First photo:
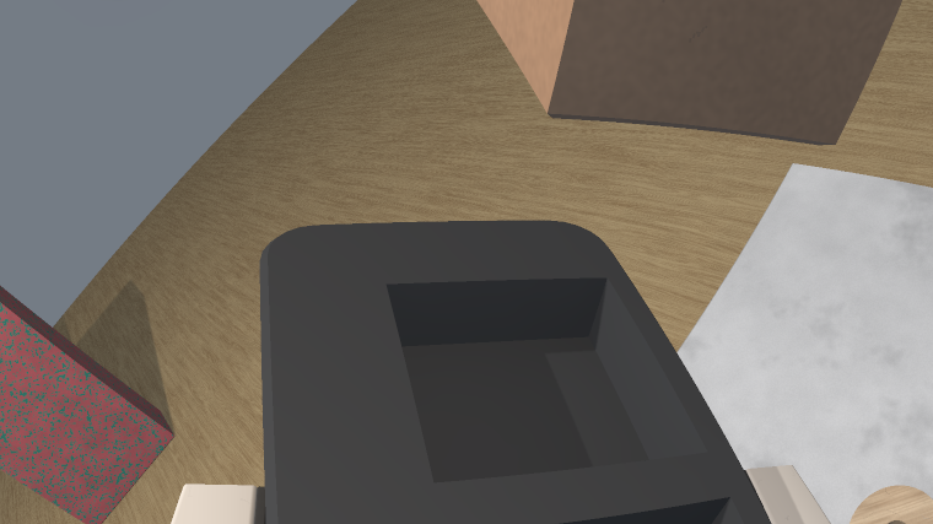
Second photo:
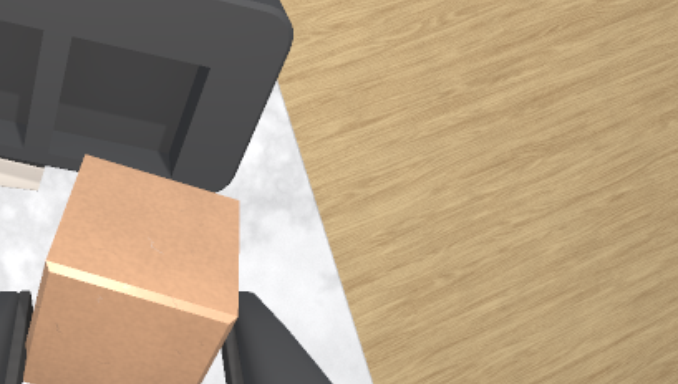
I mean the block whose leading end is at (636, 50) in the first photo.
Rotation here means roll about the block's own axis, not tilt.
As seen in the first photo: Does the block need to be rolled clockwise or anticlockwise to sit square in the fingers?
anticlockwise

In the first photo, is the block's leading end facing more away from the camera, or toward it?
away

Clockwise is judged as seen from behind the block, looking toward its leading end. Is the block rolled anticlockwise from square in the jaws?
no

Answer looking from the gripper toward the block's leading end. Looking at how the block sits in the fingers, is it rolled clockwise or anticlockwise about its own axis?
clockwise

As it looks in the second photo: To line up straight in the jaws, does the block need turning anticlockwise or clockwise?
anticlockwise
